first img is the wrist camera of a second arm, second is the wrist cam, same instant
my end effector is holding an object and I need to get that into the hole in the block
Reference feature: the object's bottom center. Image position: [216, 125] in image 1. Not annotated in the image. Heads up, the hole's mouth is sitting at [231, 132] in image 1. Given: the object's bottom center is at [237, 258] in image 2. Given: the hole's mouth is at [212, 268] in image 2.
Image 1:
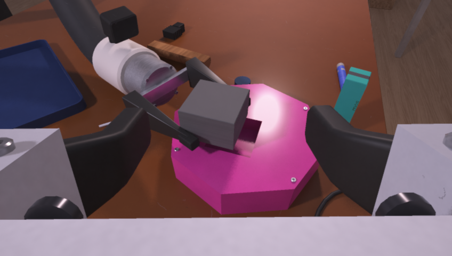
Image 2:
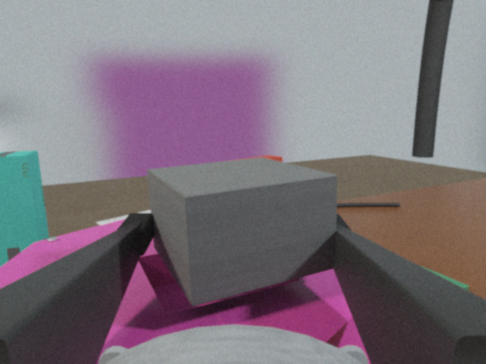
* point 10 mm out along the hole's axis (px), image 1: [232, 126]
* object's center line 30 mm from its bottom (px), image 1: [215, 103]
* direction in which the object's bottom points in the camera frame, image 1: [-0.01, 0.71, 0.70]
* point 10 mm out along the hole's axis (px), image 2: [211, 246]
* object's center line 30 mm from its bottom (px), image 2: [233, 185]
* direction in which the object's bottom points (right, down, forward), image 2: [0.04, 0.98, 0.20]
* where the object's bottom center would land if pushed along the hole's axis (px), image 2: [237, 280]
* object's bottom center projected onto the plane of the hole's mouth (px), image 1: [216, 132]
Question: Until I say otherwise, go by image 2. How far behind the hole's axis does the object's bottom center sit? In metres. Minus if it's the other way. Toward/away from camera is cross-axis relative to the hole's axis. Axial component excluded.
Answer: -0.0134
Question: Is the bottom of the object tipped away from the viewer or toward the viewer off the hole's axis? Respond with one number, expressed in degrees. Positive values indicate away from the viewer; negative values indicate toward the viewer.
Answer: 0
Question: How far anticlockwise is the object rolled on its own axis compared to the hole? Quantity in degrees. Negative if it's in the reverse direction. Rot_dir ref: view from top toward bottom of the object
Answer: 0
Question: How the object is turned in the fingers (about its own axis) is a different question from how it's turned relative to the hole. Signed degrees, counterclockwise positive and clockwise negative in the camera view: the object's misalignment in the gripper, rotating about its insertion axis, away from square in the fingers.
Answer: 24°
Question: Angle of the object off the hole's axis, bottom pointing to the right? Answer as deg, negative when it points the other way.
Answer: 1
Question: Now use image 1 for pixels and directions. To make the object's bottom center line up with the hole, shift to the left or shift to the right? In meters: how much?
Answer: right, 0.0170 m
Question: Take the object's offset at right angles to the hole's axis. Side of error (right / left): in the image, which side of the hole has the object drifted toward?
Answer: Left
